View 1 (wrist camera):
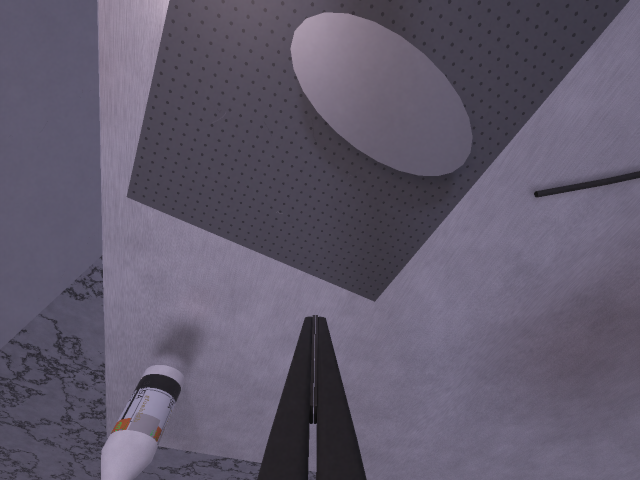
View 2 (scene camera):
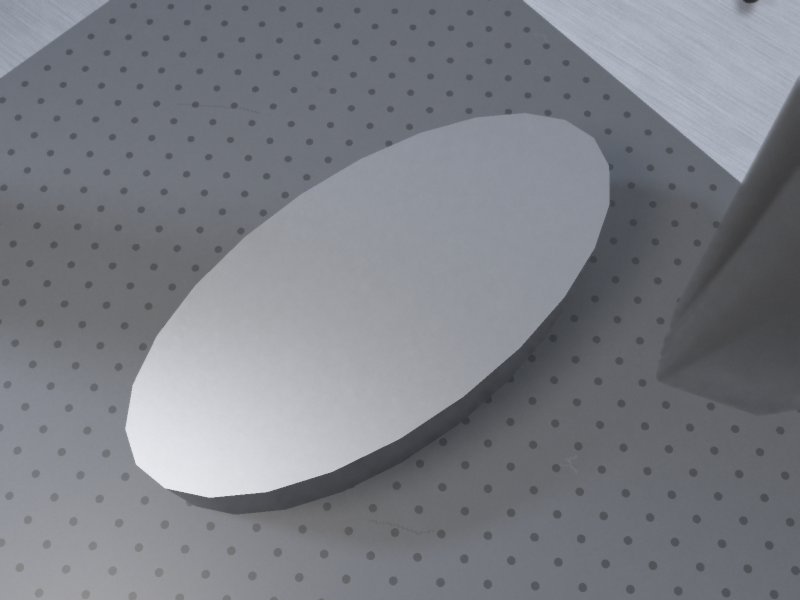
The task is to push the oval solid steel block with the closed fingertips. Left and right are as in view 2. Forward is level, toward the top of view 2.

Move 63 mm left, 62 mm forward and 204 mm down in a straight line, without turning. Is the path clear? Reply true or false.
false
